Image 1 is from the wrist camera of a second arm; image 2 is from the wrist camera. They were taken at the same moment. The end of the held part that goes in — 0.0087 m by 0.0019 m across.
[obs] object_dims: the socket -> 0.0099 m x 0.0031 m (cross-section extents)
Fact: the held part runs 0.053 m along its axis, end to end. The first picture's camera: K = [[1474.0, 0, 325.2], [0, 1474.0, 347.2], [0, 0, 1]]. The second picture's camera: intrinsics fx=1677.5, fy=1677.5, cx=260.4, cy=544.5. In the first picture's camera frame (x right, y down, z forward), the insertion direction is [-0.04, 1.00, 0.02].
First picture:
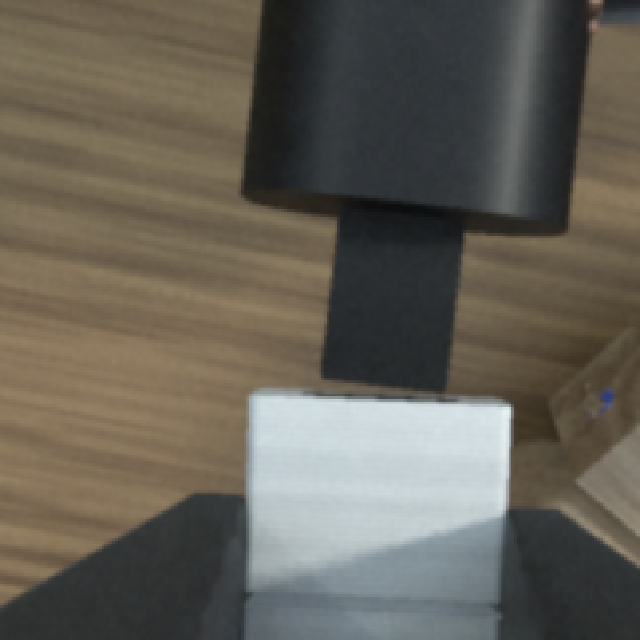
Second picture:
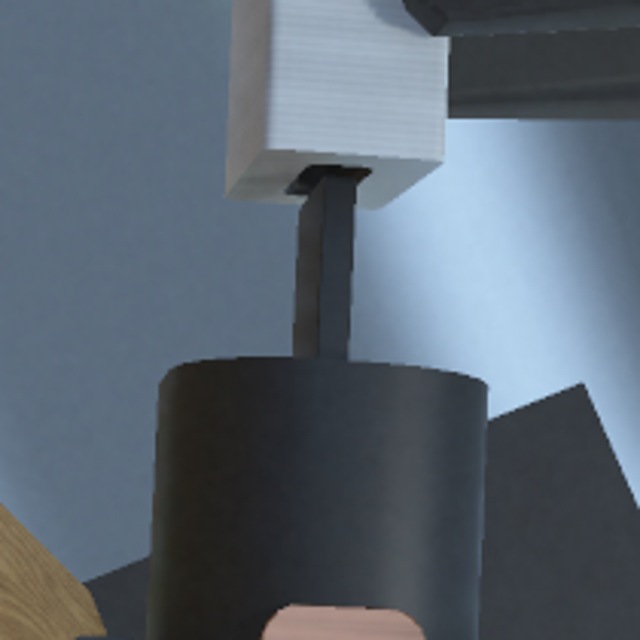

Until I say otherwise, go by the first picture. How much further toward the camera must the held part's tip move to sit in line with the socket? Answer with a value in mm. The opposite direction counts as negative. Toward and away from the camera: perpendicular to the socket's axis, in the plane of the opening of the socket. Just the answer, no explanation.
0

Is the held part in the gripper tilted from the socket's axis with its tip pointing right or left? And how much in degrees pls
left, 4 degrees

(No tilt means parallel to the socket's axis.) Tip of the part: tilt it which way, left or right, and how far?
4° to the right
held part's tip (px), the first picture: [382, 386]
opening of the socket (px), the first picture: [380, 396]
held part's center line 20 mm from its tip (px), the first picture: [416, 95]
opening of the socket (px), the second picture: [326, 181]
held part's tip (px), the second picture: [326, 193]
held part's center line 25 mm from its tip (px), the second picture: [307, 607]
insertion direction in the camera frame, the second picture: [0.04, -1.00, -0.03]
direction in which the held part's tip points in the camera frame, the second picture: [0.05, -1.00, 0.04]
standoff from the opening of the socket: 1 mm
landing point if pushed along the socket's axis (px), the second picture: [327, 181]
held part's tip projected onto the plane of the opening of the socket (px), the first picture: [382, 397]

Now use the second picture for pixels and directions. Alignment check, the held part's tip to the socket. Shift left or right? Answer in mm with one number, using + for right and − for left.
0
